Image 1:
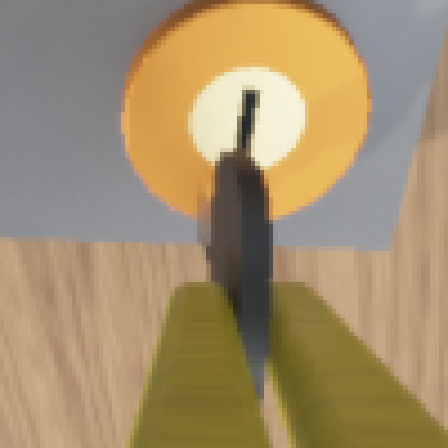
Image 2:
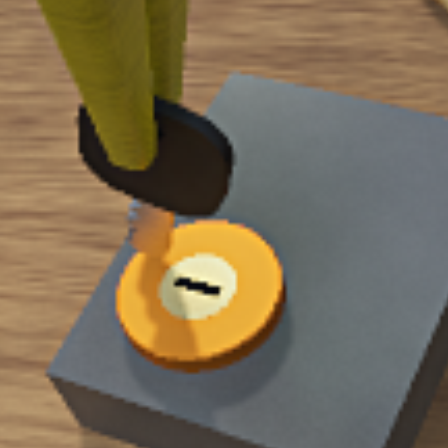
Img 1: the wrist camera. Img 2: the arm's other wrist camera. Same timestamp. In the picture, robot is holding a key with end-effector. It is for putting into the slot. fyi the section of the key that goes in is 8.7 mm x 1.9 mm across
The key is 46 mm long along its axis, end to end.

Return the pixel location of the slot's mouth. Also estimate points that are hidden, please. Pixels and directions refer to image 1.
[247, 121]
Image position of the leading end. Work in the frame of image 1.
[204, 209]
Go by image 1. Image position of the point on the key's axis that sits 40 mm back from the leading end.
[246, 305]
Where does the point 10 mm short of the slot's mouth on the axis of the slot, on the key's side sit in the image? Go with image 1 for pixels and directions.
[256, 160]
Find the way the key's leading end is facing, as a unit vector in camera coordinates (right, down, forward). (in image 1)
[-0.01, -0.37, 0.93]
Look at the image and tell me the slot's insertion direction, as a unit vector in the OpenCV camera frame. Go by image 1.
[-0.01, -0.64, 0.77]
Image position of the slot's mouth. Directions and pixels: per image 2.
[197, 286]
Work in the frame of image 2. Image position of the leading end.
[147, 251]
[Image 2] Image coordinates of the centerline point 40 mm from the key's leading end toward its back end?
[155, 126]
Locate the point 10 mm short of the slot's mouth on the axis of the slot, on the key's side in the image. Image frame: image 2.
[186, 254]
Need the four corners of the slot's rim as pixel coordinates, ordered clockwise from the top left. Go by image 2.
[179, 275], [222, 287], [216, 297], [173, 285]
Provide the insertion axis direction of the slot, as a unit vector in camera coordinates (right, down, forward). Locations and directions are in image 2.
[0.14, 0.43, 0.89]
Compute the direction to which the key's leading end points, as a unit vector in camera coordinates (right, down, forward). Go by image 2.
[-0.14, 0.32, 0.94]
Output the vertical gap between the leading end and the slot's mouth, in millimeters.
0.6 mm
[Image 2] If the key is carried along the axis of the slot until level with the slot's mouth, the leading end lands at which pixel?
[148, 253]
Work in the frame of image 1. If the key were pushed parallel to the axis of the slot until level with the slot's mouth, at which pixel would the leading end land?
[203, 206]
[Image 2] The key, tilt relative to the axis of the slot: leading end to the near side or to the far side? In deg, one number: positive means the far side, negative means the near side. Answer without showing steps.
12
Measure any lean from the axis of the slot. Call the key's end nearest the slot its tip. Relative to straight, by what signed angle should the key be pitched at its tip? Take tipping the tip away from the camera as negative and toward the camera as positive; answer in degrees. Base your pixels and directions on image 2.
+12°
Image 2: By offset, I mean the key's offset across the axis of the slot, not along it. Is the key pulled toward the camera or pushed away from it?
pushed
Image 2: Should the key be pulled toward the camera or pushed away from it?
pulled
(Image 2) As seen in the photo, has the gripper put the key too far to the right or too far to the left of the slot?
It has put it too far to the left.
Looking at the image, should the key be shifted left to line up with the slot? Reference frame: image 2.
No
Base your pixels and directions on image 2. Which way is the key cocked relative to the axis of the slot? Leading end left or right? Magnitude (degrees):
left, 13°
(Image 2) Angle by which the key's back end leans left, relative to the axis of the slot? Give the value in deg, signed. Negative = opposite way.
-13
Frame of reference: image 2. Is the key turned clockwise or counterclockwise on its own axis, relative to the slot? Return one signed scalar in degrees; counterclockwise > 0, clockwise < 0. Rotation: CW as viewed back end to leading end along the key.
2
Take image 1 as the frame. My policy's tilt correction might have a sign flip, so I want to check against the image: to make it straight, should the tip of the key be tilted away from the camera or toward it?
The tip should be tilted toward the camera.
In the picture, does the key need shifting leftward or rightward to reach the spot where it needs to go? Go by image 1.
It needs shifting rightward.
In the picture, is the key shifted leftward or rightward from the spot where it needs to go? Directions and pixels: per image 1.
It's shifted leftward.
